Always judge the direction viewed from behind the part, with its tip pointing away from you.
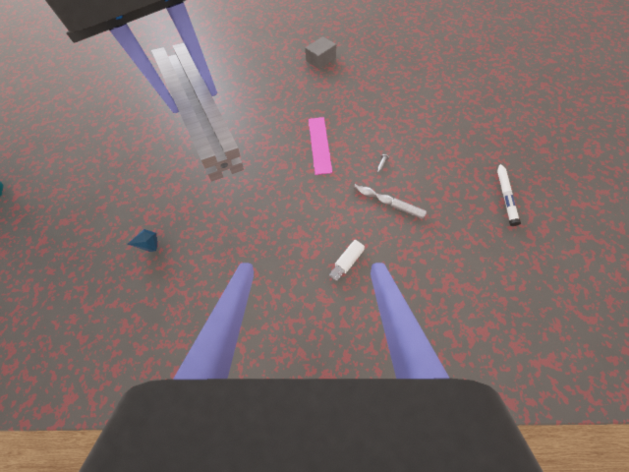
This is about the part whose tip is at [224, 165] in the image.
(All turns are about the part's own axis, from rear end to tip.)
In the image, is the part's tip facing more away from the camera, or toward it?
toward
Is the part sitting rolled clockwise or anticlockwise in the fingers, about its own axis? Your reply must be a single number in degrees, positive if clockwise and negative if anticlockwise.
-6
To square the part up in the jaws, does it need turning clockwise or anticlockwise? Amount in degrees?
clockwise, 6°
